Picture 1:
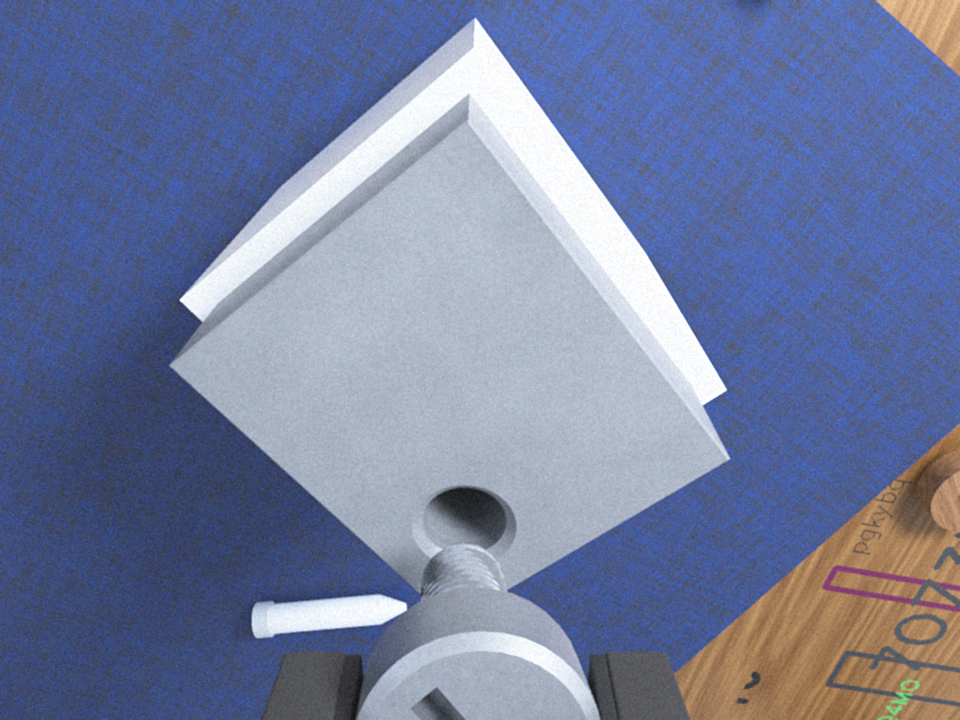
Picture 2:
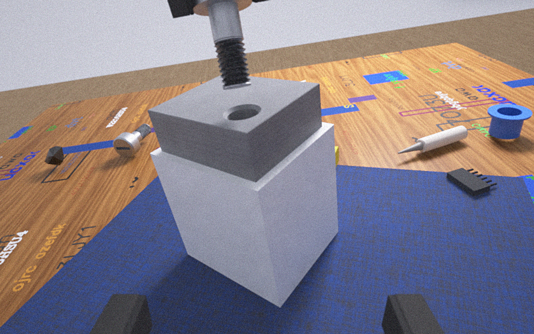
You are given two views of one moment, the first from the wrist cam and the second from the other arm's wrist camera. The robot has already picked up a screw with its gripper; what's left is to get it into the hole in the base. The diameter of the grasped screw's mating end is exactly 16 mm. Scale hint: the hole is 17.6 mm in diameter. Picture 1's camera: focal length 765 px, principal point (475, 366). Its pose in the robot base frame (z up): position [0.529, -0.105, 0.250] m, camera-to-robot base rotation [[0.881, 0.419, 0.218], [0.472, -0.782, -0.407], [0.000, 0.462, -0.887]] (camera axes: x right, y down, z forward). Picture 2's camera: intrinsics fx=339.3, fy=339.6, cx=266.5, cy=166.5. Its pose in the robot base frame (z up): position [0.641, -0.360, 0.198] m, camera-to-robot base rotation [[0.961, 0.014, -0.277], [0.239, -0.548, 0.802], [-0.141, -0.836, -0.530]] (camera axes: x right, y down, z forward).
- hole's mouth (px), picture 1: (464, 527)
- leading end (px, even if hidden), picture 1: (462, 582)
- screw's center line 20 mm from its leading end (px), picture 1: (467, 628)
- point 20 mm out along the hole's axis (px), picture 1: (462, 599)
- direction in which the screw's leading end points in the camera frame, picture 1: [-0.05, -0.10, 0.99]
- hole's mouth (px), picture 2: (242, 111)
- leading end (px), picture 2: (237, 87)
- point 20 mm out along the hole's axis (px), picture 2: (235, 76)
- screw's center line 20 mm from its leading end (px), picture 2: (230, 48)
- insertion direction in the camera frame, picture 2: [0.14, 0.84, 0.53]
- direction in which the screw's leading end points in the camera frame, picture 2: [0.17, 0.97, 0.18]
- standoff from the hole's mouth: 14.4 mm
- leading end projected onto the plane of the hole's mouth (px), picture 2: (242, 112)
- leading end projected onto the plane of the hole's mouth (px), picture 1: (463, 532)
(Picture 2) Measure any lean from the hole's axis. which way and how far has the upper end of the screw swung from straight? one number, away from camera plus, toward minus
+22°
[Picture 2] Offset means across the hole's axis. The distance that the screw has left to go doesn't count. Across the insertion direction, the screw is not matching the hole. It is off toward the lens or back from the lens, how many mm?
Toward the lens, 1.2 mm.
